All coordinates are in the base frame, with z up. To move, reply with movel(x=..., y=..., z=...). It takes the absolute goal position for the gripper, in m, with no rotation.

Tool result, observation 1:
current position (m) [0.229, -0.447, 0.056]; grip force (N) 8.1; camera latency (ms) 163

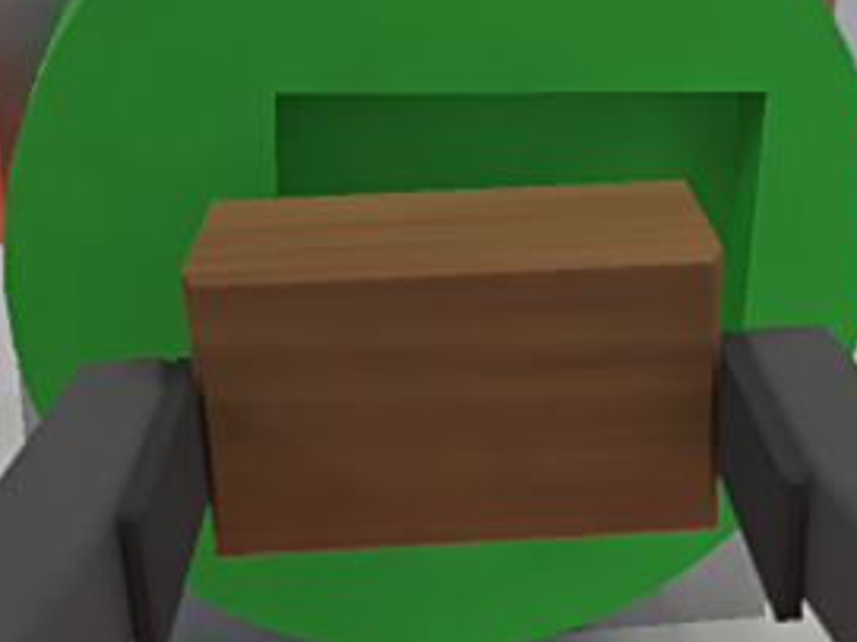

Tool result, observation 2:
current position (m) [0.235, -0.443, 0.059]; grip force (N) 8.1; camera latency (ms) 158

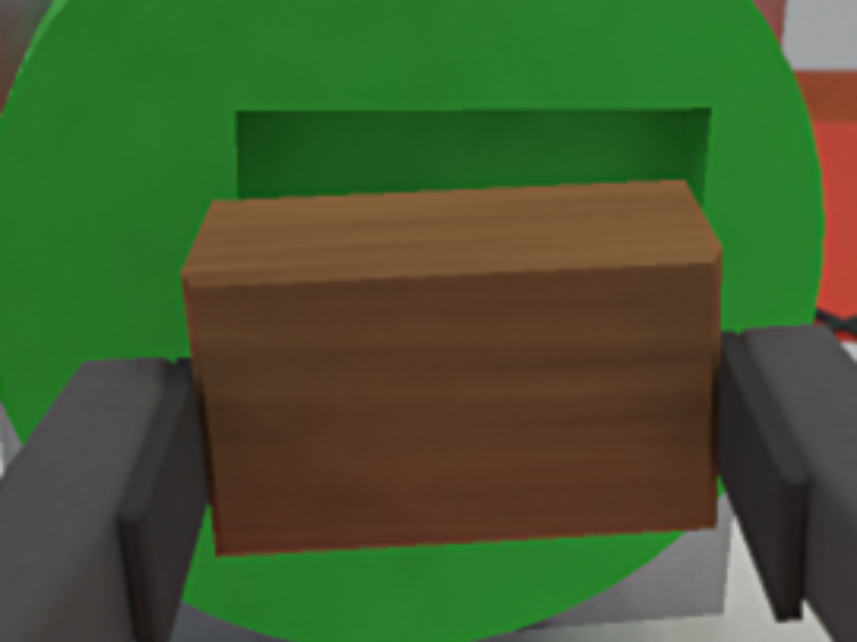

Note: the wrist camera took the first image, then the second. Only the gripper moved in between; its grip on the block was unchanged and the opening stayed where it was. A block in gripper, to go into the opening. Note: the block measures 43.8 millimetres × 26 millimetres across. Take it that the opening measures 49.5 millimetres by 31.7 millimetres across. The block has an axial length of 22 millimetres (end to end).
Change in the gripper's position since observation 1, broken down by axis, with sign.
[0.006, 0.004, 0.003]
